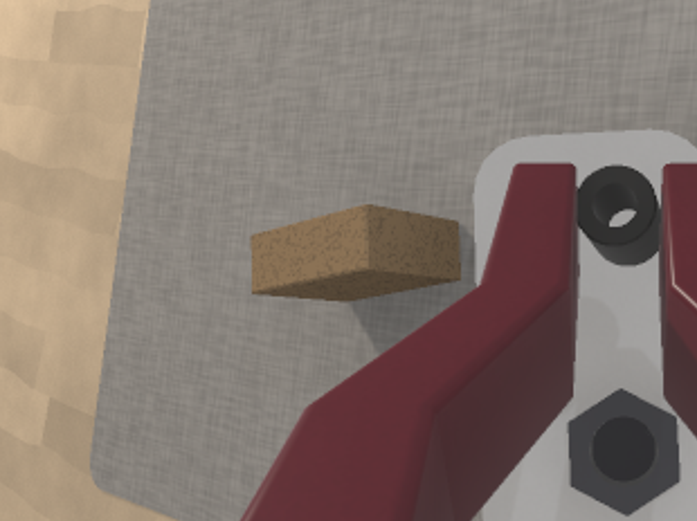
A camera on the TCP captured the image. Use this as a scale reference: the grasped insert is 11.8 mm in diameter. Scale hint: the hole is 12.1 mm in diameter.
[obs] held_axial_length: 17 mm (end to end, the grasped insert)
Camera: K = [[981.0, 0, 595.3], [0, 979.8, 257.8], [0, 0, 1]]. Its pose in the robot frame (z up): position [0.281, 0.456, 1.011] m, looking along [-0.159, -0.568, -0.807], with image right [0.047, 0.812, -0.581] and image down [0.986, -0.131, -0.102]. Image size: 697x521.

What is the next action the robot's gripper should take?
Swing the grasped insert's rear end 7 degrees to the right, pivoting on its leading end. Shift the grasped insert 0.8 mm to the left and 35.2 mm toward the bottom of the picture. Then slide it straight in.
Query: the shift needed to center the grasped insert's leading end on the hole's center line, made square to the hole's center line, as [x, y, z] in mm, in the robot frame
[35.1, -2.1, 1.4]
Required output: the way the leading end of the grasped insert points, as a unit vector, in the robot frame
[0.03, -0.46, -0.89]
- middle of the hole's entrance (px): [623, 451]
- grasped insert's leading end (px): [628, 229]
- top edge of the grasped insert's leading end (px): [628, 193]
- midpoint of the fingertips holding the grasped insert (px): [619, 223]
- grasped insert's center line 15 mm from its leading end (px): [616, 207]
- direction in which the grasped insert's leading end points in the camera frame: [0.15, 0.18, 0.97]
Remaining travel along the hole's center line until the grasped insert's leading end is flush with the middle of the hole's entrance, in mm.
Unclear from nearly end-on: about 10 to 28 mm. A side view would settle it.
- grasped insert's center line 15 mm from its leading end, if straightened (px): [628, 209]
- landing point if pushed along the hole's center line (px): [627, 253]
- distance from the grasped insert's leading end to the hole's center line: 35.2 mm
